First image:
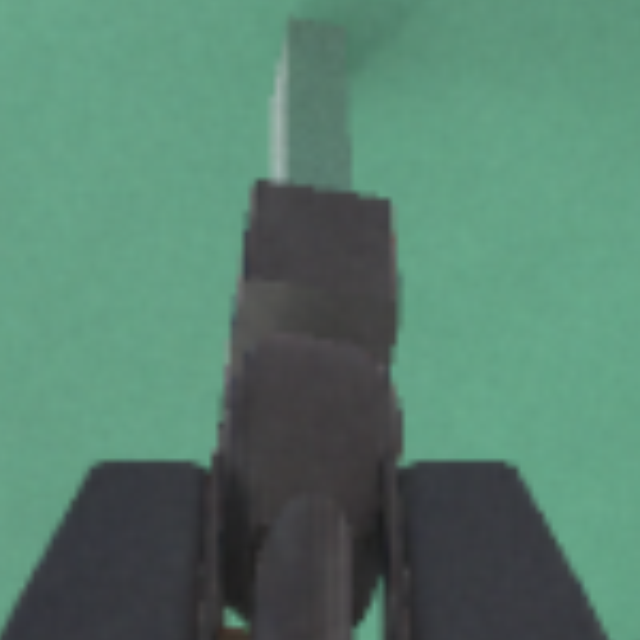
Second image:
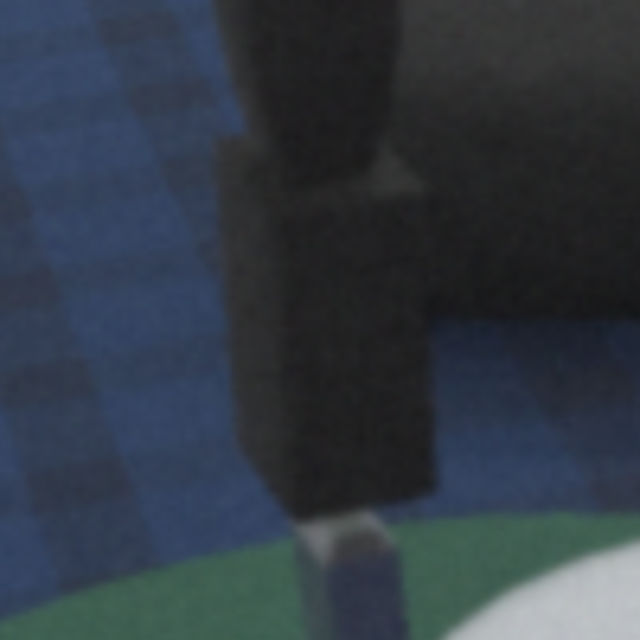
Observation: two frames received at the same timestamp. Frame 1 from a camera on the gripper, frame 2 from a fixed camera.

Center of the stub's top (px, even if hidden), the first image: (309, 251)
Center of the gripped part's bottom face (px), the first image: (310, 271)
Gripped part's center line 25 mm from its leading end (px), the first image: (306, 412)
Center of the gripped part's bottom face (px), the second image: (336, 468)
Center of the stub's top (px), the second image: (342, 516)
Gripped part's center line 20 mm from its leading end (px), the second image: (316, 170)
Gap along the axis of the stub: 3.2 mm
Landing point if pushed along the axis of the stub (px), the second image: (342, 516)
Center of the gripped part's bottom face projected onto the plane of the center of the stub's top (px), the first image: (309, 251)
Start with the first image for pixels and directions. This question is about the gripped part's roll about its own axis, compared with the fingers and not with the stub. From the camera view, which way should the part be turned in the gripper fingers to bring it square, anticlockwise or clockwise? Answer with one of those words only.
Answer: anticlockwise
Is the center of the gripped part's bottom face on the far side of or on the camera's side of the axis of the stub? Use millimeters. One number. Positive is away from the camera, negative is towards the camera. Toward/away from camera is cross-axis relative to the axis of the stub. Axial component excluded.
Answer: 0.0
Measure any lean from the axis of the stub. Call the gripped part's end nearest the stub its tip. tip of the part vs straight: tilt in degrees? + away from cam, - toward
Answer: +6°
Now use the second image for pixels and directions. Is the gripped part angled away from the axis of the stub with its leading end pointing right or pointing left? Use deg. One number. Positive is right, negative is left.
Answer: -3
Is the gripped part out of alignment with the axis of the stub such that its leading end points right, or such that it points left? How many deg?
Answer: 3 deg left
